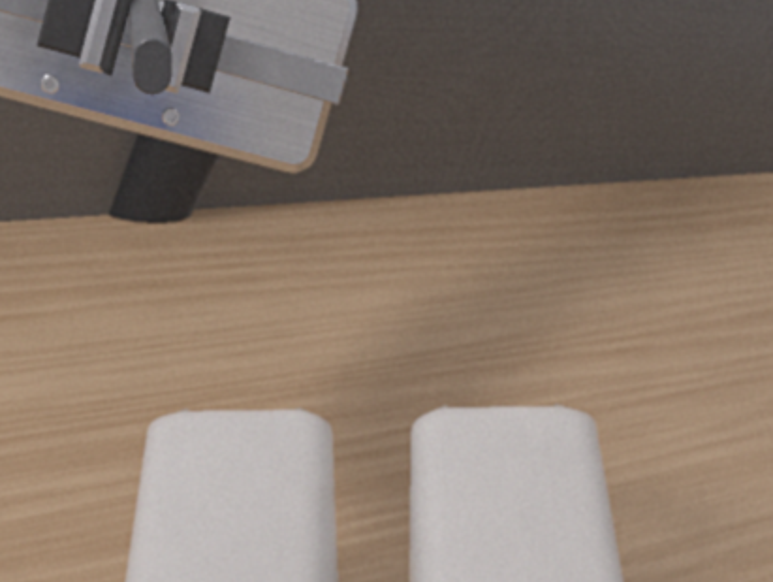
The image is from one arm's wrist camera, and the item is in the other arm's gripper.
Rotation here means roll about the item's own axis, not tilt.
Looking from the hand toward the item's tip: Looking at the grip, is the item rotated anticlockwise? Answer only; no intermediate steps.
no
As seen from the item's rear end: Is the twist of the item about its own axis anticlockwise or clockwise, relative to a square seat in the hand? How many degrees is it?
clockwise, 13°
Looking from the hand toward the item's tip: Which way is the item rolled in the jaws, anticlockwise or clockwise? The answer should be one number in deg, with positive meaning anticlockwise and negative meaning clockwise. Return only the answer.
-13
